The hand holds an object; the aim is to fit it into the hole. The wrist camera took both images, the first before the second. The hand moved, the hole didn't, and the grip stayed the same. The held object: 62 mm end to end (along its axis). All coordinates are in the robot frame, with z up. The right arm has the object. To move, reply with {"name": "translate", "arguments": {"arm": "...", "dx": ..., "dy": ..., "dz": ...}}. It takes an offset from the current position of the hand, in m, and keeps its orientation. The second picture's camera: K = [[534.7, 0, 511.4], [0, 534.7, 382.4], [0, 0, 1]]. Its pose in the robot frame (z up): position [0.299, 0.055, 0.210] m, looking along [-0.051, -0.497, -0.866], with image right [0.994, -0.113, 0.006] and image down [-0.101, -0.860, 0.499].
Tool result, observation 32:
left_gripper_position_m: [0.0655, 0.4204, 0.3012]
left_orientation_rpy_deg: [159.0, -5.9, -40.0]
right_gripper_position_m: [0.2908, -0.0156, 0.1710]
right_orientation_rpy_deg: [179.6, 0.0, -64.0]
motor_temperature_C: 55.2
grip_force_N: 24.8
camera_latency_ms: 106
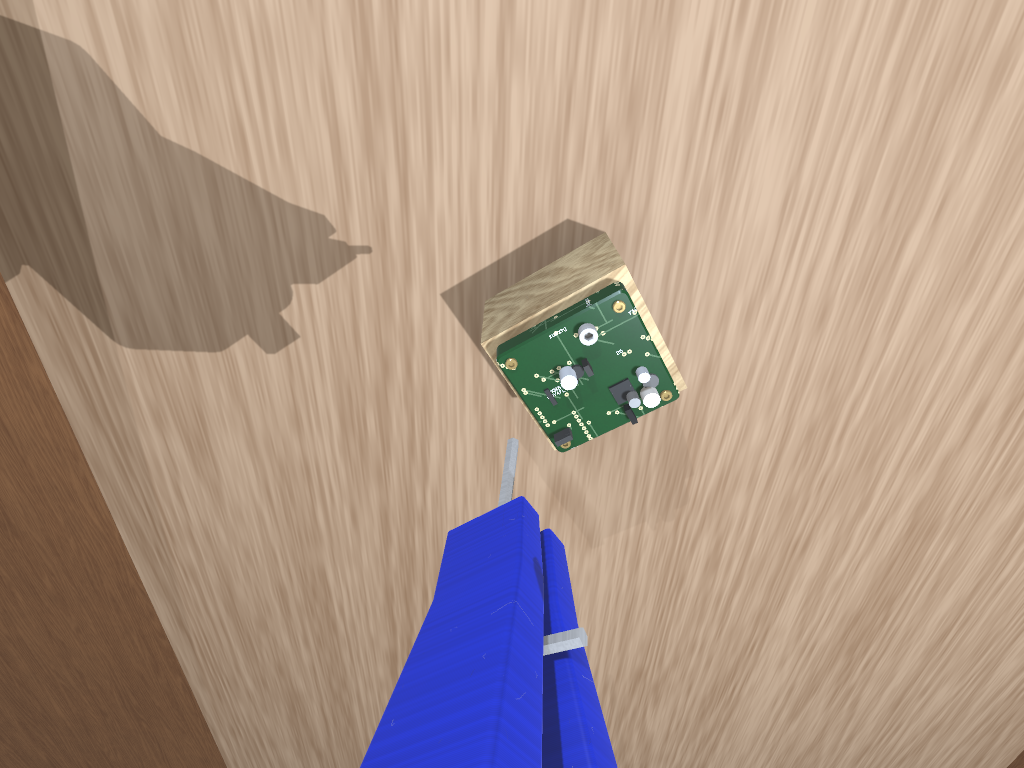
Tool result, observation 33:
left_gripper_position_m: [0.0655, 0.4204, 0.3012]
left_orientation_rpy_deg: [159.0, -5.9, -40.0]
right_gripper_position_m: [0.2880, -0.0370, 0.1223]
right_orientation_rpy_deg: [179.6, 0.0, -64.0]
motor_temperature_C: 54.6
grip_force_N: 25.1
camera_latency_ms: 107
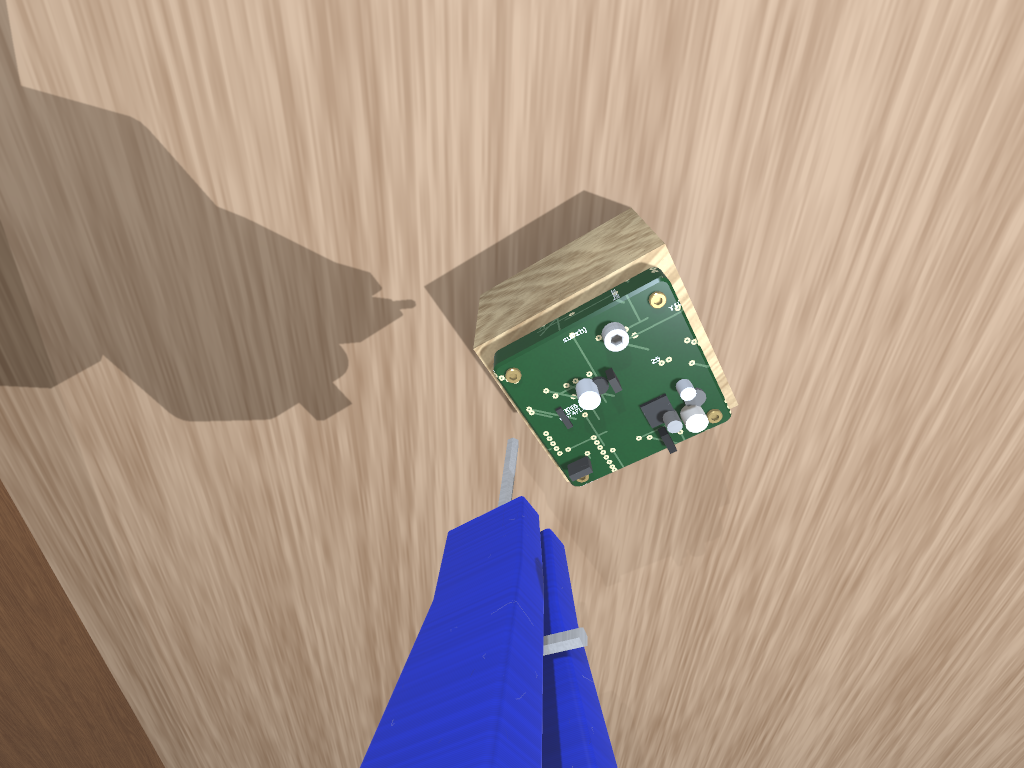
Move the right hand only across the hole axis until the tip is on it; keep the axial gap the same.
{"name": "translate", "arguments": {"arm": "right", "dx": 0.0329, "dy": 0.0168, "dz": 0.0000}}
